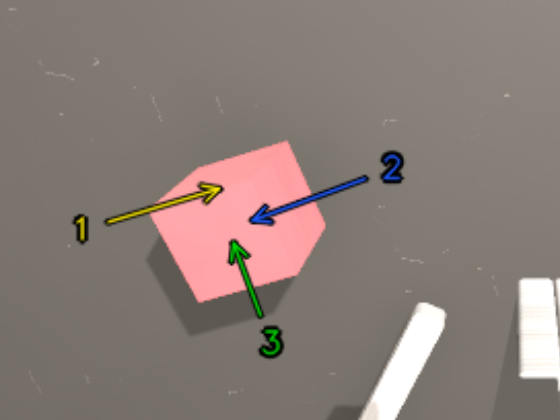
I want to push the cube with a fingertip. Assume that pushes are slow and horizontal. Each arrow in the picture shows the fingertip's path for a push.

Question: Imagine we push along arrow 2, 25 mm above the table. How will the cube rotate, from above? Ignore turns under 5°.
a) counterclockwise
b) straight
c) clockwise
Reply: b
